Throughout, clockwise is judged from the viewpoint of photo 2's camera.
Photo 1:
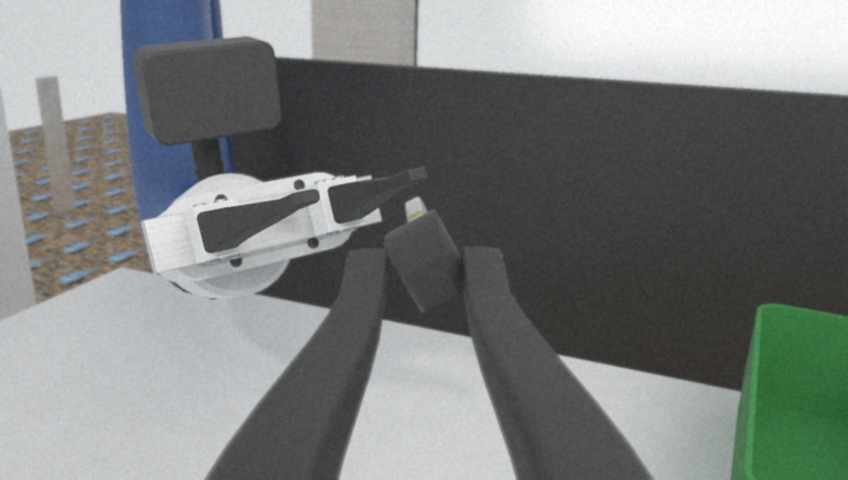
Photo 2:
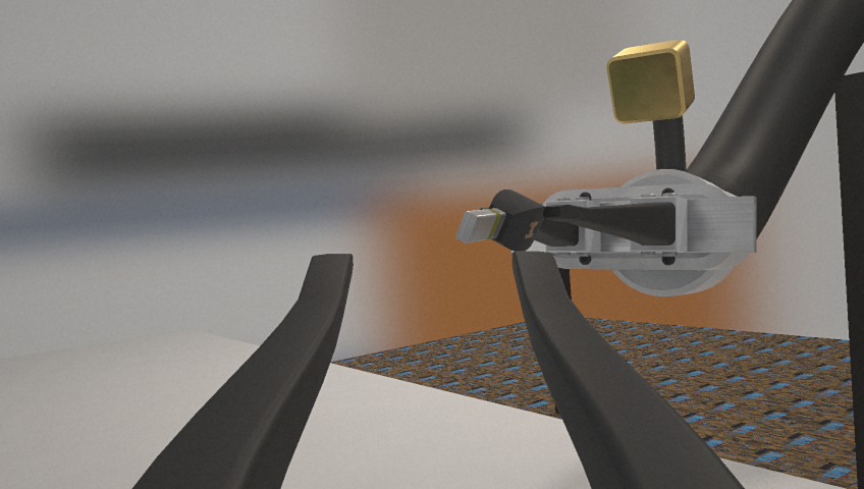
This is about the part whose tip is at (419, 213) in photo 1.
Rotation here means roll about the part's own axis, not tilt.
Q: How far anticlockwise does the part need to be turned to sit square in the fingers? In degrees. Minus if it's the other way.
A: +27
